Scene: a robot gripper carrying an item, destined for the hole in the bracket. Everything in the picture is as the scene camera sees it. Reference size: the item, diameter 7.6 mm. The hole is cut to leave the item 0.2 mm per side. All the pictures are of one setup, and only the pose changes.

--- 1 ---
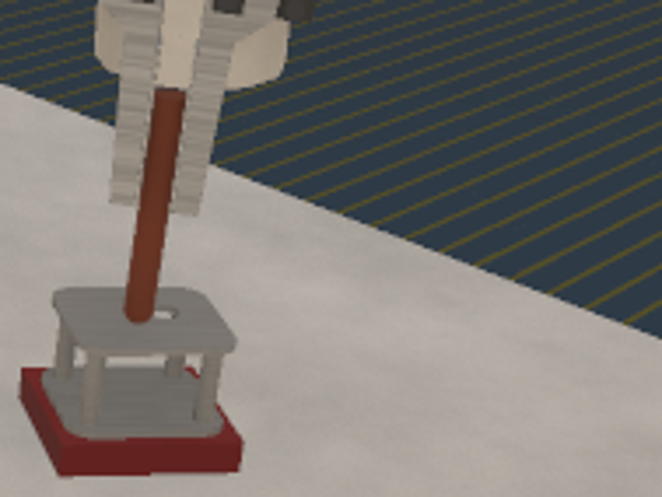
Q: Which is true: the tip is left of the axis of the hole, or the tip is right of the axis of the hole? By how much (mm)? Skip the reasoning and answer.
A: Left, 6.1 mm

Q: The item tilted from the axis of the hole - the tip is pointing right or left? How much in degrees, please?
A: 0 degrees

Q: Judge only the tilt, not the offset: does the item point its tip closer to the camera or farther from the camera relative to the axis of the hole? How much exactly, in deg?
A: 0 degrees
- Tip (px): [136, 322]
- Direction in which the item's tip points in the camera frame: [-0.08, 0.91, 0.41]

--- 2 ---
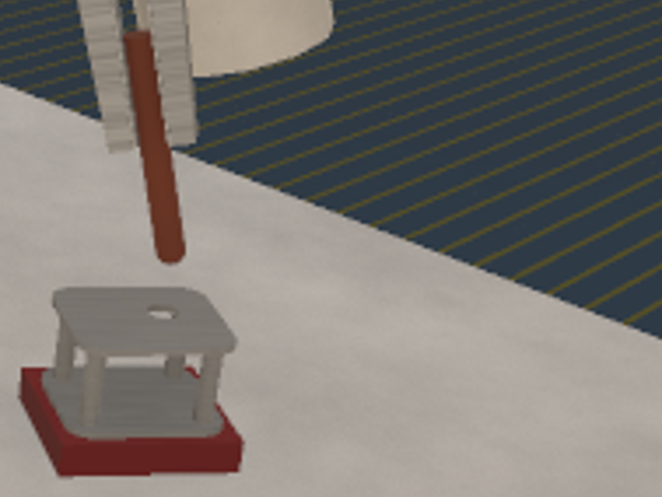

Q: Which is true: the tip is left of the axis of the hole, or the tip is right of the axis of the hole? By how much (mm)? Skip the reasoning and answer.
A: Right, 0.4 mm

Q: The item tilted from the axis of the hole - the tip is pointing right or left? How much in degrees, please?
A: Right, 16 degrees

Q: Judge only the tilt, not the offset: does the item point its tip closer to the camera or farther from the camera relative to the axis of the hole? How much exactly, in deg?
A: Closer, 1 degree
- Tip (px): [172, 263]
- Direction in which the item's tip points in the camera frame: [0.19, 0.93, 0.33]

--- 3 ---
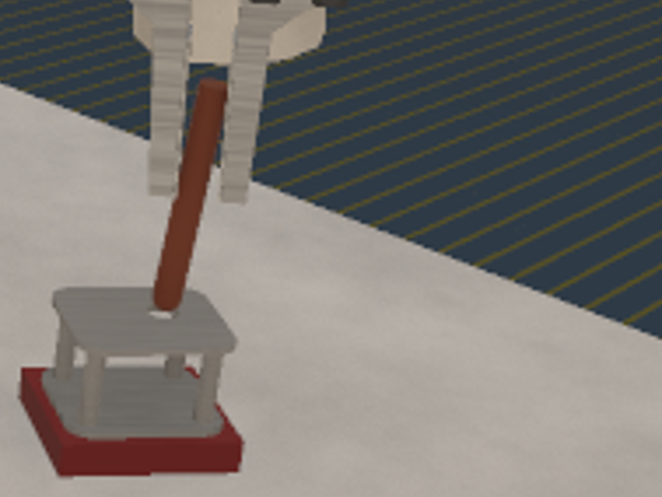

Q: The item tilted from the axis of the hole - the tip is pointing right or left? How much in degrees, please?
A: Left, 4 degrees

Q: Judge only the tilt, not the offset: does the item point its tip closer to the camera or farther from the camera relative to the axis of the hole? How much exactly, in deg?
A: Closer, 1 degree
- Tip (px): [164, 310]
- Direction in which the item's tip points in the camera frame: [-0.15, 0.91, 0.39]

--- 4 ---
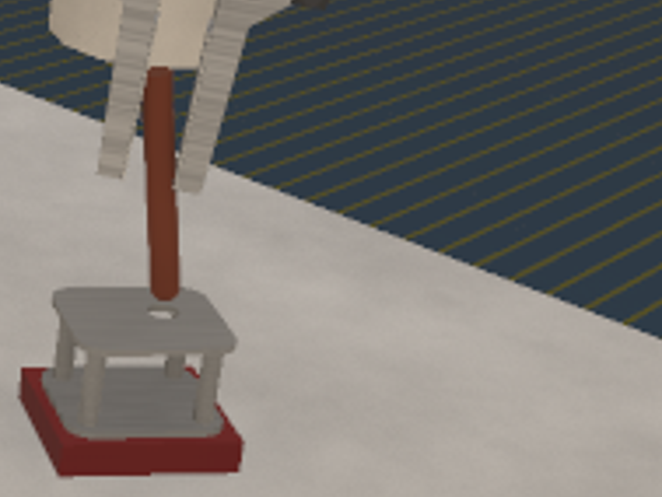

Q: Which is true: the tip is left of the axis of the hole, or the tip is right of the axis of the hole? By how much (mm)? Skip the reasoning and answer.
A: Right, 0.1 mm

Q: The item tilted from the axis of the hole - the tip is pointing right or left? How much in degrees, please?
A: Right, 10 degrees
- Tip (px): [165, 300]
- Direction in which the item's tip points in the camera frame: [0.09, 0.92, 0.38]

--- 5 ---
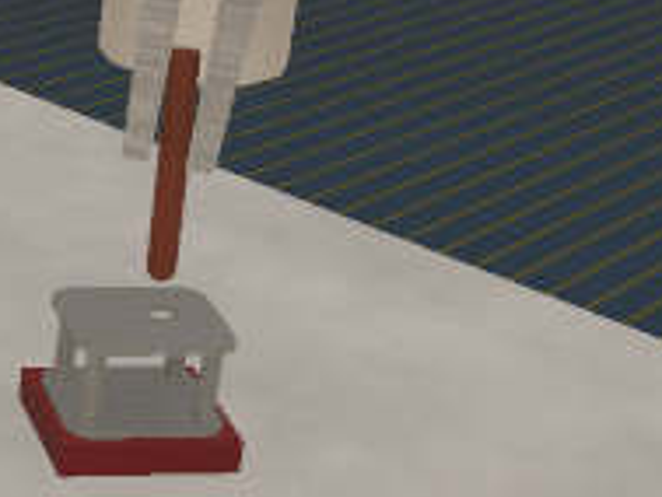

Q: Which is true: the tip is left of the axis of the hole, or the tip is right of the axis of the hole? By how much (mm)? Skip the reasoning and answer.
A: Left, 2.0 mm

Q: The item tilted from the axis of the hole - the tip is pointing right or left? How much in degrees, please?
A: Right, 2 degrees

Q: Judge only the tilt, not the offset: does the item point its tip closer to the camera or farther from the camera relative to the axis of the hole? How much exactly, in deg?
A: Farther, 1 degree
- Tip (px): [160, 279]
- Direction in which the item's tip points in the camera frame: [-0.04, 0.91, 0.42]

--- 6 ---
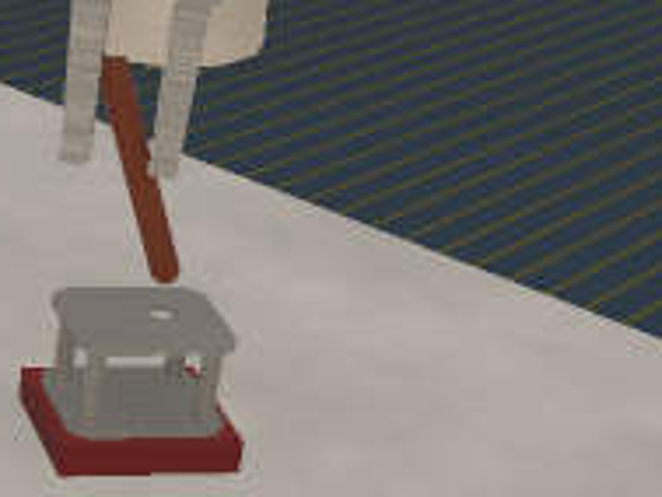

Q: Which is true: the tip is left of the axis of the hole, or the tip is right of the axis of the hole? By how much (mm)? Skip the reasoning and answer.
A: 0.0 mm

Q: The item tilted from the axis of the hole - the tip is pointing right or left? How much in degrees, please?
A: Right, 21 degrees
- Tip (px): [168, 282]
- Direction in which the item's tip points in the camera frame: [0.28, 0.88, 0.38]

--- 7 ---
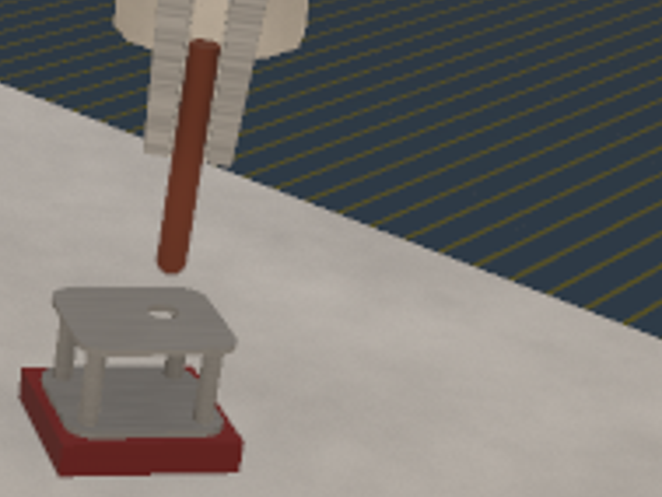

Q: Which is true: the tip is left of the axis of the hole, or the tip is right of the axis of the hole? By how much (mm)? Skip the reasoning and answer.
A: 0.0 mm

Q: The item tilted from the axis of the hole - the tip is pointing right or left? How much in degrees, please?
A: 0 degrees

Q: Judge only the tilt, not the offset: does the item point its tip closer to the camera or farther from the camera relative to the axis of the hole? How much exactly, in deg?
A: 0 degrees
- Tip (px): [169, 273]
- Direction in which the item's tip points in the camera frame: [-0.08, 0.91, 0.41]

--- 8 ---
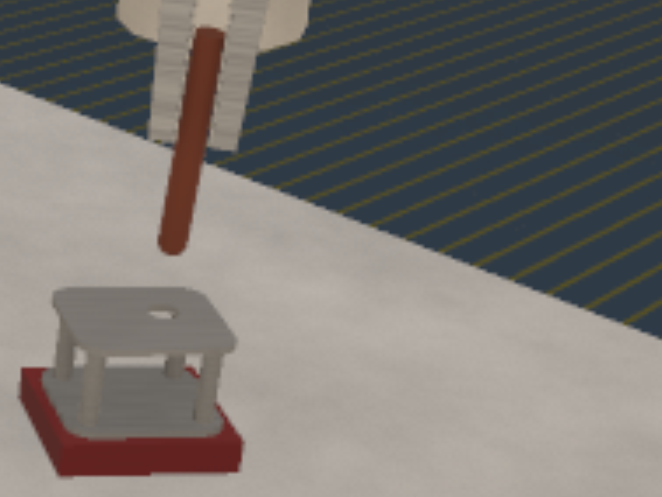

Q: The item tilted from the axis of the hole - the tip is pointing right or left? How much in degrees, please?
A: Left, 1 degree

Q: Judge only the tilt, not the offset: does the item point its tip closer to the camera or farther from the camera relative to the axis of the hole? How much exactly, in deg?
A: Farther, 3 degrees
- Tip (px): [170, 254]
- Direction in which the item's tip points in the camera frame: [-0.09, 0.88, 0.46]
